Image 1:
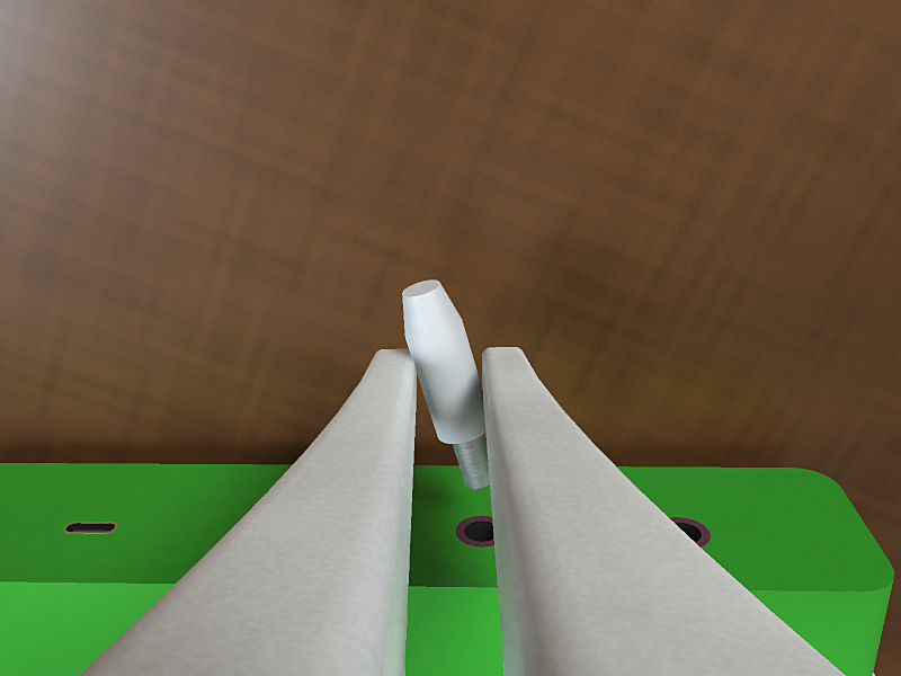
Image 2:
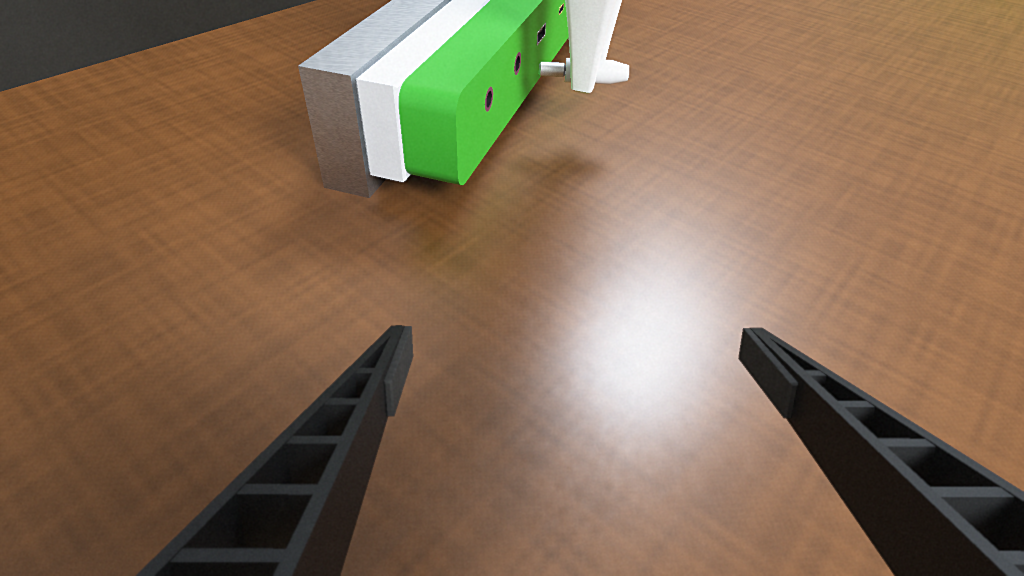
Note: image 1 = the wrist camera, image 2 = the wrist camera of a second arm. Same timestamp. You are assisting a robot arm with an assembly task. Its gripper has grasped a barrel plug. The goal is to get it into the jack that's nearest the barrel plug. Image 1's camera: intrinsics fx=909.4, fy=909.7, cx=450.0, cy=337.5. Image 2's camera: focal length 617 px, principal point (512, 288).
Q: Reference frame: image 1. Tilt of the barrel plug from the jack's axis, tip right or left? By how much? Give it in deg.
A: right, 15°
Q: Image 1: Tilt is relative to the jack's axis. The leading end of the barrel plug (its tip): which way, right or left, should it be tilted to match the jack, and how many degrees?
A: Left, 15°
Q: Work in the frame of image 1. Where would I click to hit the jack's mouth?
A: (482, 531)
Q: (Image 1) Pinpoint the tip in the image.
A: (481, 483)
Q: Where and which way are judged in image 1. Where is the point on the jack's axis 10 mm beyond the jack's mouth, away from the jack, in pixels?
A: (481, 481)
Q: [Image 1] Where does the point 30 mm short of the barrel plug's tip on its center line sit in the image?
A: (432, 325)
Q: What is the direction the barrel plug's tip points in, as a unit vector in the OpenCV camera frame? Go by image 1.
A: [0.27, 0.89, 0.38]
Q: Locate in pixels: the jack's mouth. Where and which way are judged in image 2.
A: (517, 63)
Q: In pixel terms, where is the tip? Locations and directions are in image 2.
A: (538, 68)
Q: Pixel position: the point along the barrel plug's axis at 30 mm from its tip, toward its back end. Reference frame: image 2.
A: (612, 72)
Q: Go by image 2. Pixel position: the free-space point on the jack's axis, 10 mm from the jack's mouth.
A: (540, 67)
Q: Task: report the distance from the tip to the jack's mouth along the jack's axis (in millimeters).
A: 9 mm
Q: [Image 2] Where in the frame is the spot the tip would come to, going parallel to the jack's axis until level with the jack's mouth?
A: (517, 65)
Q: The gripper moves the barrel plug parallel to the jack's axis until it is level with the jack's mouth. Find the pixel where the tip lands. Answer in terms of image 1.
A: (482, 528)
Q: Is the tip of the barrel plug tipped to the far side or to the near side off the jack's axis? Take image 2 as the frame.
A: near side
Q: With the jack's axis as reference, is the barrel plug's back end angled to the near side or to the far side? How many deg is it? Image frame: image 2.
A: far side, 13°
